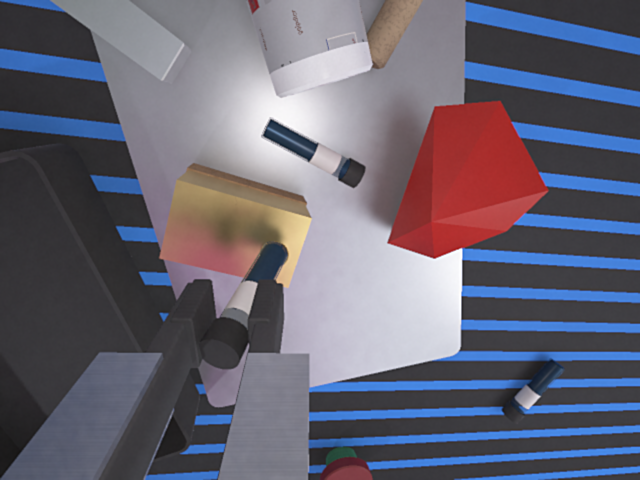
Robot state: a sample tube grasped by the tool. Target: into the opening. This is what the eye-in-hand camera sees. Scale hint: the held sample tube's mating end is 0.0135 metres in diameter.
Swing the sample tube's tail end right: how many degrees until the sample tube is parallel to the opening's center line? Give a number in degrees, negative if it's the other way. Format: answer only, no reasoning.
22
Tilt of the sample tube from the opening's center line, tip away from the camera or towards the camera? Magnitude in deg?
towards, 13°
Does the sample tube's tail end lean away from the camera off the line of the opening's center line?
yes
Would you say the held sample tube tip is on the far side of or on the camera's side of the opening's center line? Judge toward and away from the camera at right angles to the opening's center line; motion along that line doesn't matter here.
camera's side
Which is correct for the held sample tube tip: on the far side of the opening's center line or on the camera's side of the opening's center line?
camera's side
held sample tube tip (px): (275, 251)
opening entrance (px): (274, 255)
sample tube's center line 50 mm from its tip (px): (236, 322)
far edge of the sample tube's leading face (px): (277, 260)
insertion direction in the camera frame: [-0.16, -0.34, 0.93]
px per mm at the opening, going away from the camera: 1.7
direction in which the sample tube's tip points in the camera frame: [0.21, -0.54, 0.81]
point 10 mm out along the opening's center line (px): (274, 262)
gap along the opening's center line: 10 mm
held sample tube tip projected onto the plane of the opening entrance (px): (274, 244)
